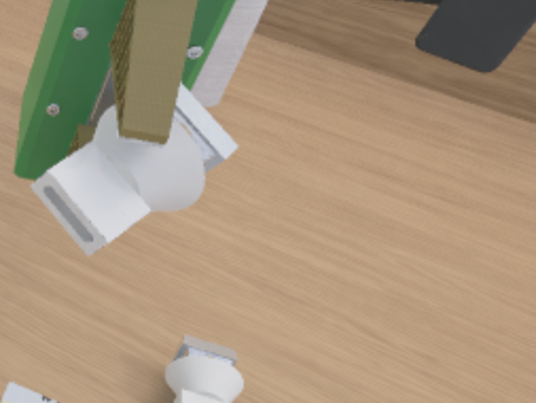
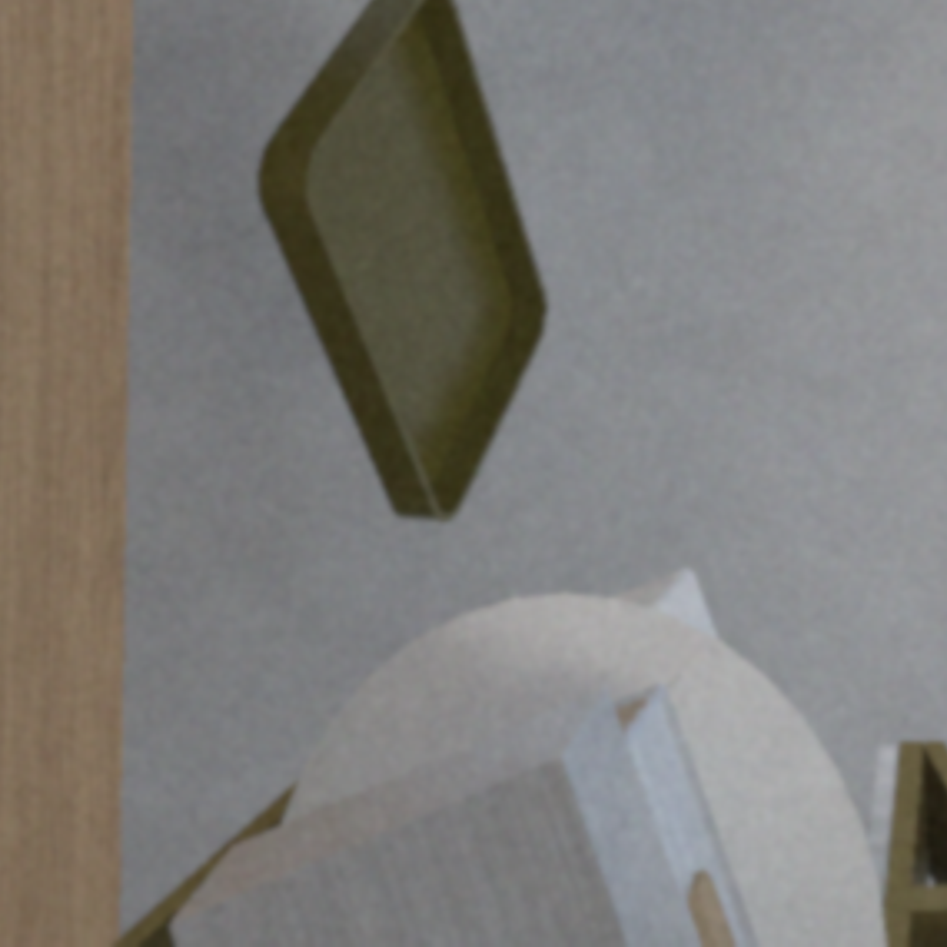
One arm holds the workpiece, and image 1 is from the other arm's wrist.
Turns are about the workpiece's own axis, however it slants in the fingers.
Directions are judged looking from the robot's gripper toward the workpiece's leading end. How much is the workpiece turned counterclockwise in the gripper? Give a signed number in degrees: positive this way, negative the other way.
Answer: +22
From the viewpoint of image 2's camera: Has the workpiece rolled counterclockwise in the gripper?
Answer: yes
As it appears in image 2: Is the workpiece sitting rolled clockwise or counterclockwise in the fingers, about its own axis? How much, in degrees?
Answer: 22 deg counterclockwise
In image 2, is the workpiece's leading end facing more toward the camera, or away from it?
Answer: away
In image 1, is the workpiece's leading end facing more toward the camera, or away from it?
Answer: toward
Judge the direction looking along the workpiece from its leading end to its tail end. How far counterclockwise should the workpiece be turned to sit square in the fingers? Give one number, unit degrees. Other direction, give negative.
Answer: +22
